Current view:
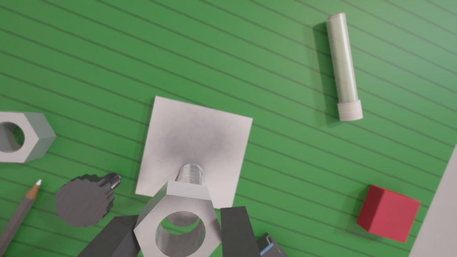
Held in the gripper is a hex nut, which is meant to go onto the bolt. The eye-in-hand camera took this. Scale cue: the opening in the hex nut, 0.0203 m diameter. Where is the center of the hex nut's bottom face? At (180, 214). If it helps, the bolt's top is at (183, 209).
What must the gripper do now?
Swing the hex nut's tail end 7 degrees to the left, pivoting on its leading end. Shift the hex nut 0.7 mm to the right and 1.0 mm nearer to the camera. Then guide it straight on.
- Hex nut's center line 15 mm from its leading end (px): (180, 232)
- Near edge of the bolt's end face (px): (187, 192)
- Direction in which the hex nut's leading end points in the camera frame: [-0.22, -0.11, 0.97]
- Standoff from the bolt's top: 3.7 mm
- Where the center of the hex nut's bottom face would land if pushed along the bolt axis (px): (181, 211)
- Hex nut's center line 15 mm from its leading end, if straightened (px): (176, 231)
